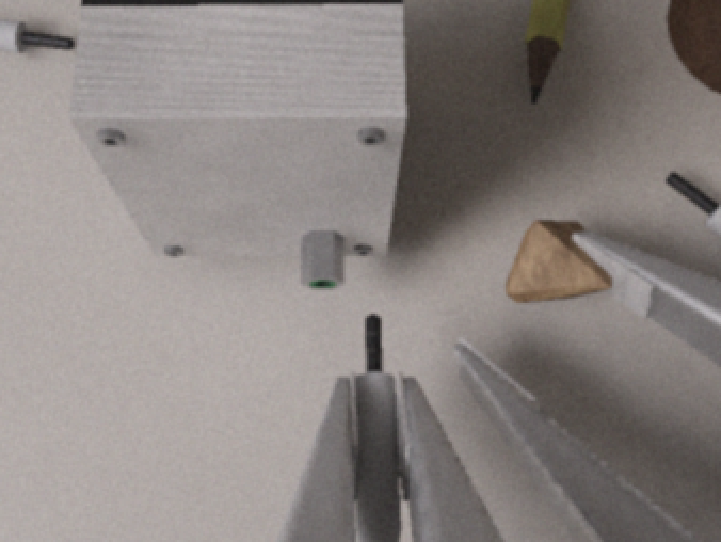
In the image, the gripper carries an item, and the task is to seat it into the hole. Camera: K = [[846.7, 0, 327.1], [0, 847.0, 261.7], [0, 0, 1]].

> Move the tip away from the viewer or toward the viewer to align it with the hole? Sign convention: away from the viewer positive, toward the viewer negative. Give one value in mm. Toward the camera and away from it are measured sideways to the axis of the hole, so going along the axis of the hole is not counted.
5

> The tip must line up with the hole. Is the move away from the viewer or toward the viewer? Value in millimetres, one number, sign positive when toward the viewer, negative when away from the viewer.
-5

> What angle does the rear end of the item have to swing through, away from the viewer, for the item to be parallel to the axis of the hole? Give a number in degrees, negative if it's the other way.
10

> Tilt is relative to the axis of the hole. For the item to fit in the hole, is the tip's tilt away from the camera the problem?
Yes
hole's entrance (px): [322, 284]
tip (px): [372, 316]
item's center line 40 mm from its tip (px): [378, 511]
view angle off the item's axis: 65°
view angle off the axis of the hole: 72°
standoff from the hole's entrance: 9 mm
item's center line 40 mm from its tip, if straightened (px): [376, 516]
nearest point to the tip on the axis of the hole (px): [322, 323]
